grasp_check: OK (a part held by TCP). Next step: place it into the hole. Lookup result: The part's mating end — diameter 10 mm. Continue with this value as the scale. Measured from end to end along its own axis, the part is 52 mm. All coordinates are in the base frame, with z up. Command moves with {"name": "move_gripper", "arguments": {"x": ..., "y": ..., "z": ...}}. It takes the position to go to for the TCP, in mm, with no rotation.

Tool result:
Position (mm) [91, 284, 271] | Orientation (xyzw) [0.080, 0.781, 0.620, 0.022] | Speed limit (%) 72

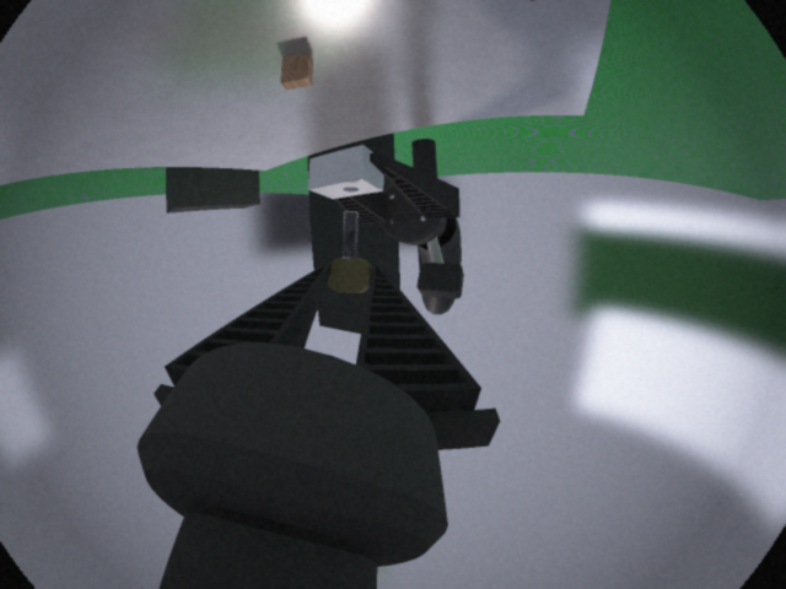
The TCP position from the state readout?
[91, 284, 271]
